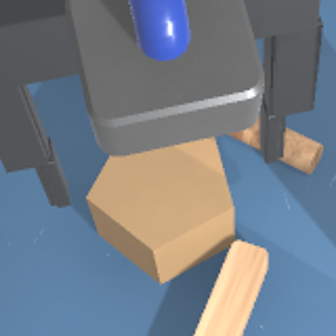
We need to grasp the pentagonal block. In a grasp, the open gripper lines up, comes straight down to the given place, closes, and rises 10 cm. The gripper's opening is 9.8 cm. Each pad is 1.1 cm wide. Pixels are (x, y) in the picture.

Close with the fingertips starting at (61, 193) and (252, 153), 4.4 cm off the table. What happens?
The fingers miss it, and close on air.
